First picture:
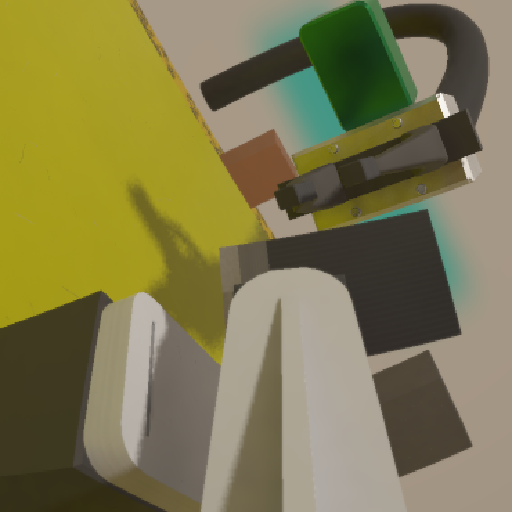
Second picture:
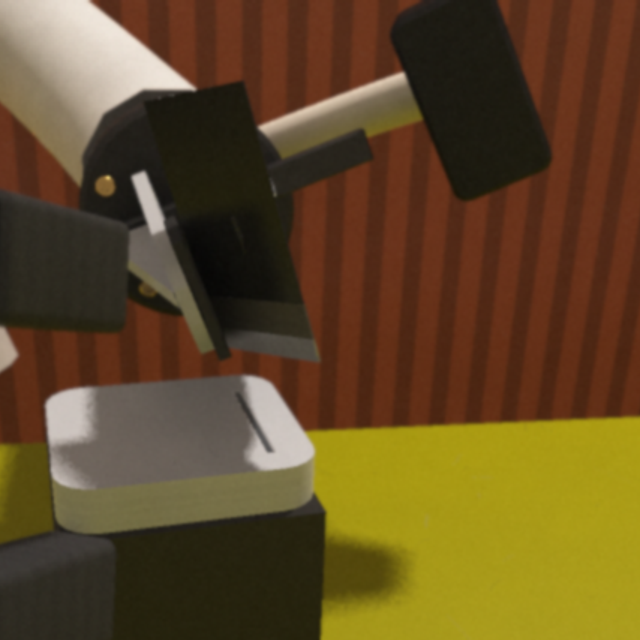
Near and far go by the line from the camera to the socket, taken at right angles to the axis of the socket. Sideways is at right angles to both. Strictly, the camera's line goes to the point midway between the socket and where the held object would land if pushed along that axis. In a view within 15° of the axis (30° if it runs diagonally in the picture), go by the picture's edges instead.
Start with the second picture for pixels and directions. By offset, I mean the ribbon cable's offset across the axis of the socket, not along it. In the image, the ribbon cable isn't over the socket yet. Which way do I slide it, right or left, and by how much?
Left, 2 mm
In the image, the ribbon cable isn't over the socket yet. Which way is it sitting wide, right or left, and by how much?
Right, 2 mm
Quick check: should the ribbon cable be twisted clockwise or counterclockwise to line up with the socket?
clockwise
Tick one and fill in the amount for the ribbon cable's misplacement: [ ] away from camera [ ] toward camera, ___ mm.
Toward camera, 10 mm
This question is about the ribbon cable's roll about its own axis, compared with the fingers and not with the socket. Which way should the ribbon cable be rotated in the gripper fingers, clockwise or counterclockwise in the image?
Clockwise
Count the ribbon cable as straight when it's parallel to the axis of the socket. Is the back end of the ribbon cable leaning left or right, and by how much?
Left, 16.2°
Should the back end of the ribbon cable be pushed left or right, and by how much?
Right, 16.2°
